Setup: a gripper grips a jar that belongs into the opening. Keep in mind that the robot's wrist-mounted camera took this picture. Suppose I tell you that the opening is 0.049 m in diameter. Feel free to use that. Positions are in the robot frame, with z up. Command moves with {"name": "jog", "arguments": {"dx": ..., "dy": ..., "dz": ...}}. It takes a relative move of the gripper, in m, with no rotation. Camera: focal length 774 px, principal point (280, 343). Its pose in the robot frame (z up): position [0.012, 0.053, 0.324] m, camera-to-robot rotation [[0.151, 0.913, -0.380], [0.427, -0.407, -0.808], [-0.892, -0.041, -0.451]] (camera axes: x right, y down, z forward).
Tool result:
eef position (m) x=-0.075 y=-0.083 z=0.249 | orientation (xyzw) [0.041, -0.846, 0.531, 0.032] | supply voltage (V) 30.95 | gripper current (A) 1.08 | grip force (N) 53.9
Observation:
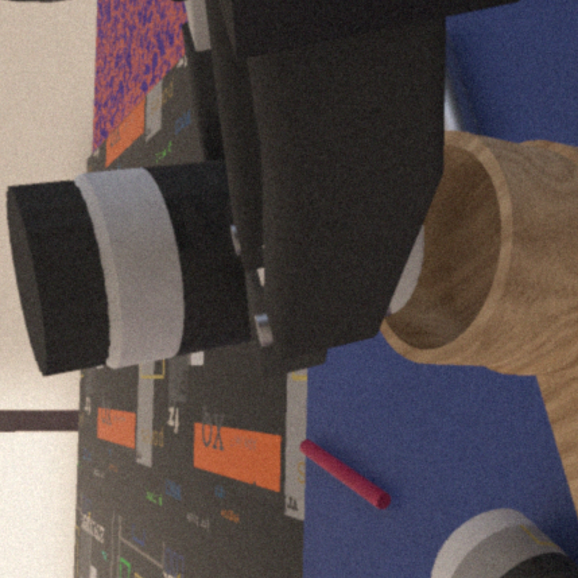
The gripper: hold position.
{"name": "jog", "arguments": {"dx": 0.000, "dy": 0.000, "dz": 0.000}}
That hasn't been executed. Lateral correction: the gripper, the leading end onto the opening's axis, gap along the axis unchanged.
{"name": "jog", "arguments": {"dx": 0.006, "dy": 0.004, "dz": 0.000}}
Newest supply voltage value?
30.95 V
